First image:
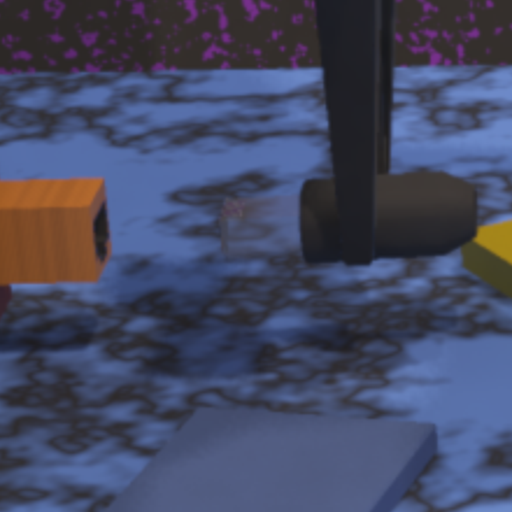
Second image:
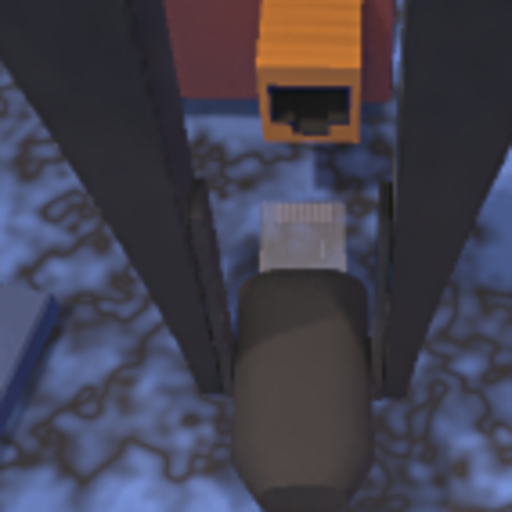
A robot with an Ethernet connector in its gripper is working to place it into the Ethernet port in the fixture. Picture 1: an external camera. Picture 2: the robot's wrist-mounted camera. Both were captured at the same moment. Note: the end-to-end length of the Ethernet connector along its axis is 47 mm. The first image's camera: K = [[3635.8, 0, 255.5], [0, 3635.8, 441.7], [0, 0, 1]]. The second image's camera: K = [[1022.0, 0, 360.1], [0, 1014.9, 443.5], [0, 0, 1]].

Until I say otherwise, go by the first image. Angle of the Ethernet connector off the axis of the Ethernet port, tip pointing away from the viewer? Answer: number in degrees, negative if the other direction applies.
-2

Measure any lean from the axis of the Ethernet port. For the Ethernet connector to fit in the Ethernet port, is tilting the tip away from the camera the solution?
Yes

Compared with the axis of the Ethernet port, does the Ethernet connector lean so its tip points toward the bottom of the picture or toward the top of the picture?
down
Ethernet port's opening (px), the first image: (100,229)
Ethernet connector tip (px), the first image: (223,226)
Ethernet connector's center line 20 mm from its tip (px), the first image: (331,220)
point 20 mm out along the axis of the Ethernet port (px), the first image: (206,226)
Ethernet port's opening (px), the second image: (309,105)
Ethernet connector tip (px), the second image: (303,217)
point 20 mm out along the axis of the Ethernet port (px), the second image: (304,201)
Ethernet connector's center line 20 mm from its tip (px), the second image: (303,327)
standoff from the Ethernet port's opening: 0.0232 m
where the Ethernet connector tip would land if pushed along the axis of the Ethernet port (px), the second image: (310,106)
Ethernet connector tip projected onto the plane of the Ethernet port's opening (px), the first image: (101,229)

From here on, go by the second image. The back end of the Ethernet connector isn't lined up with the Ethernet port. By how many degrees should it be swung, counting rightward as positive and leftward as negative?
-2°

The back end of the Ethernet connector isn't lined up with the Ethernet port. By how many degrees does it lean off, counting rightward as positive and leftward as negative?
+2°
